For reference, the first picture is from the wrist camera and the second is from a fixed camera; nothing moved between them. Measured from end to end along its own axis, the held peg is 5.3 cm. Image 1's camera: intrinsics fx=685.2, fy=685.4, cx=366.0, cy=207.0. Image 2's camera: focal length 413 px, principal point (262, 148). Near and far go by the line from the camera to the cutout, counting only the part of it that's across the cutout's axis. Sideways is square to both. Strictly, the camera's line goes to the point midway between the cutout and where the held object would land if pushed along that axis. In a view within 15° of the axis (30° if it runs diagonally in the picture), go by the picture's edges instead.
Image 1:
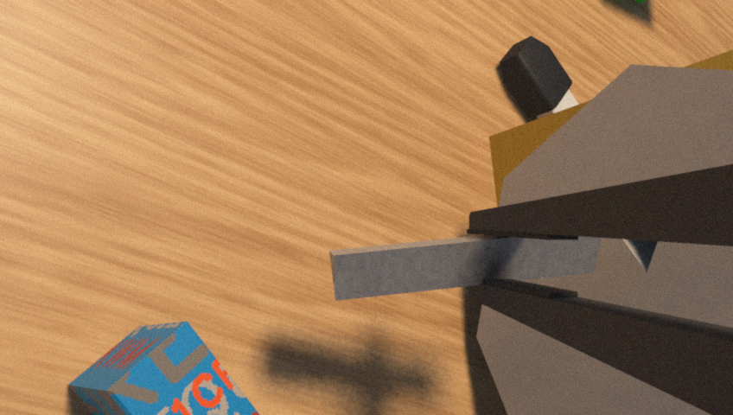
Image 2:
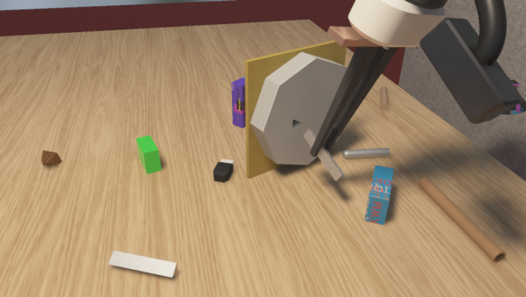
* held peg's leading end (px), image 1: (591, 242)
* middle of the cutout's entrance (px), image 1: (641, 237)
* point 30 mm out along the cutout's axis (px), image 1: (550, 240)
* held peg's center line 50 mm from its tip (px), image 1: (346, 267)
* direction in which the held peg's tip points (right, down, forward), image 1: [0.99, -0.09, 0.13]
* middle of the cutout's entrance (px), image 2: (295, 124)
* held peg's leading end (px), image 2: (308, 131)
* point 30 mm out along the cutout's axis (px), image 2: (316, 137)
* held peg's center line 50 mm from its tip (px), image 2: (339, 174)
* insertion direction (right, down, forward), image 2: [-0.58, -0.43, 0.69]
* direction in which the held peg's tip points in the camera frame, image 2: [-0.52, -0.78, 0.35]
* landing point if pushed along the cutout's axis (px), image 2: (296, 124)
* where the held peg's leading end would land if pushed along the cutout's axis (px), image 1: (642, 240)
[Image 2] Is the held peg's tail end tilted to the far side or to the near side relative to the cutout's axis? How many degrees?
far side, 20°
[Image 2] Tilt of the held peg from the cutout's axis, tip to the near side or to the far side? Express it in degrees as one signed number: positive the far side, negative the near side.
-20
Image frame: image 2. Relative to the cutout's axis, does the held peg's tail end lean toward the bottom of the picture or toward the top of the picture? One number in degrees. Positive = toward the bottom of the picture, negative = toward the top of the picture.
+21
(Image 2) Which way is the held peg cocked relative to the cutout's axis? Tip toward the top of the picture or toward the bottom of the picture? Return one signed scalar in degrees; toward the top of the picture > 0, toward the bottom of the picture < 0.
+21
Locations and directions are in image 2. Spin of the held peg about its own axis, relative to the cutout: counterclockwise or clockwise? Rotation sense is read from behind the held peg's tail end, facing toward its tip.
clockwise
